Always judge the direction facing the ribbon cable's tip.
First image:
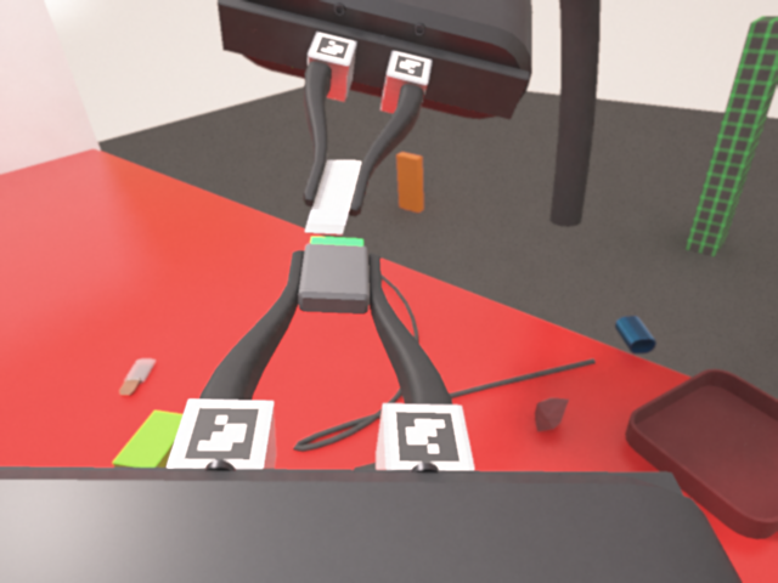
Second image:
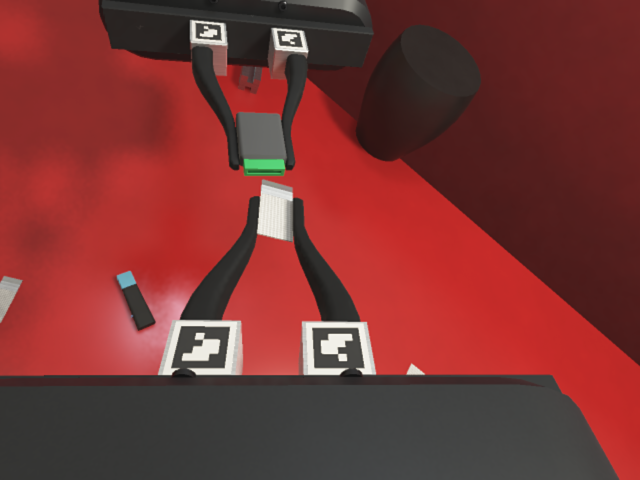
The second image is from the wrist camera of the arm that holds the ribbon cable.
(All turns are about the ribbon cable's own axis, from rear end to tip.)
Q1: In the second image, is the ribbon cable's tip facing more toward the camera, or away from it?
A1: away

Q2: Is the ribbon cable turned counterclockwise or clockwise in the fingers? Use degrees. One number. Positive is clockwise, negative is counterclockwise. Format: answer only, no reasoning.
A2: -15

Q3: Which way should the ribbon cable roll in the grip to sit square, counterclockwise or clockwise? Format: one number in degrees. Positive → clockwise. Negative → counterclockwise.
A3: 15
